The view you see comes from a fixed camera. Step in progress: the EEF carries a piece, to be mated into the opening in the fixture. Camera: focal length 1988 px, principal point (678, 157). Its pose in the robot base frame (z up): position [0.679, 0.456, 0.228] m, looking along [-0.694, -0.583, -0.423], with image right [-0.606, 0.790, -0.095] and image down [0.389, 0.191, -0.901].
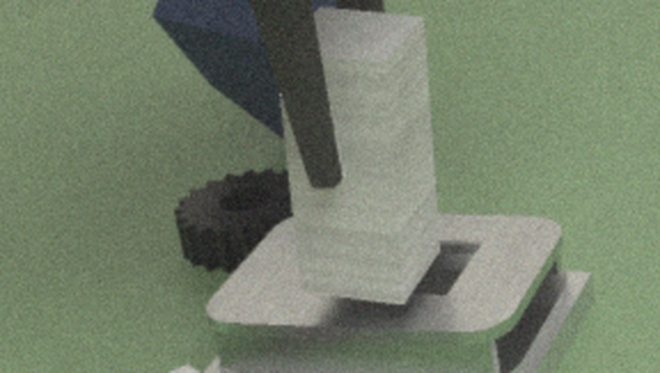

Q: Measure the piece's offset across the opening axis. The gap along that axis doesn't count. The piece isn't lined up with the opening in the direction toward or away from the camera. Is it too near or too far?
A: Too near
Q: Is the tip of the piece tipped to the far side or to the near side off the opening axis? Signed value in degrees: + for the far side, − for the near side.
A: 4
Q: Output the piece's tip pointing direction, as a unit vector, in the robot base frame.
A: [0.02, -0.10, -0.99]
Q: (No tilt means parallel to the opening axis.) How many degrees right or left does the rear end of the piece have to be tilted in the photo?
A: 5° left.
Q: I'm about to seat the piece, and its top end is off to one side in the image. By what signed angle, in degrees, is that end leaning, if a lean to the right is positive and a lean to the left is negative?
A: 5°
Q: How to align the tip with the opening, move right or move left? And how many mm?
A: 9.2 mm right
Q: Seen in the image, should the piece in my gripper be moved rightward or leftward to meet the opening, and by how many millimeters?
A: Rightward, 9.2 mm
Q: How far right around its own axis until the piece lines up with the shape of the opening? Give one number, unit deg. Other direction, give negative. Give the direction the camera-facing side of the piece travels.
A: 0
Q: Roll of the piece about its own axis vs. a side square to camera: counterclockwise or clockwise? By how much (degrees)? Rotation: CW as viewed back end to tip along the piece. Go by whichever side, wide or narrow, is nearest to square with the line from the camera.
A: 24 degrees clockwise
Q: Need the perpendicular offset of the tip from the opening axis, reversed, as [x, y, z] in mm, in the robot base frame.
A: [-11.5, 0.8, 0.0]
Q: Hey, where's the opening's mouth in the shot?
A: (413, 265)
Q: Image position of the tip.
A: (371, 271)
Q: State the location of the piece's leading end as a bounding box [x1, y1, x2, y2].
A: [301, 239, 440, 304]
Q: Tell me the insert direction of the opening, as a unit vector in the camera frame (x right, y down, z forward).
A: [0.09, 0.90, 0.42]
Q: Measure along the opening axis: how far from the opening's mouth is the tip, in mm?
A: 4.1 mm
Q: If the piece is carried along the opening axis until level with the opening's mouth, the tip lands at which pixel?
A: (374, 287)
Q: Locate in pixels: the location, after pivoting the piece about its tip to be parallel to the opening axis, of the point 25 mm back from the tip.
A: (353, 168)
